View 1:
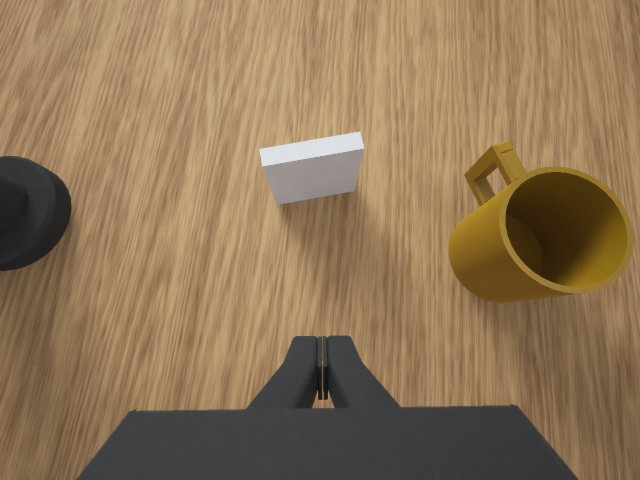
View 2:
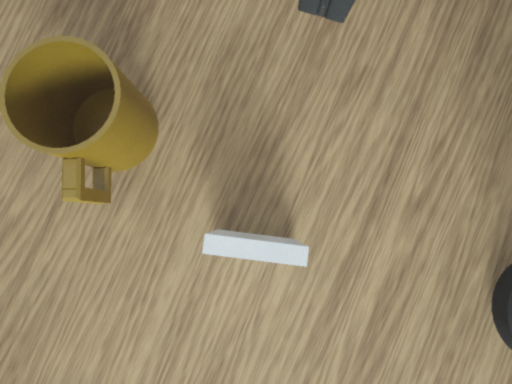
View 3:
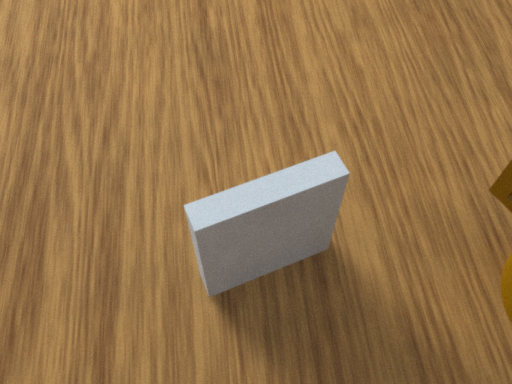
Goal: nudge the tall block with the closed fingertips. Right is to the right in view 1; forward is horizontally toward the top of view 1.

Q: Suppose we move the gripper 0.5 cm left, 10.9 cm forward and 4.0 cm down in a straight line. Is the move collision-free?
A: Yes
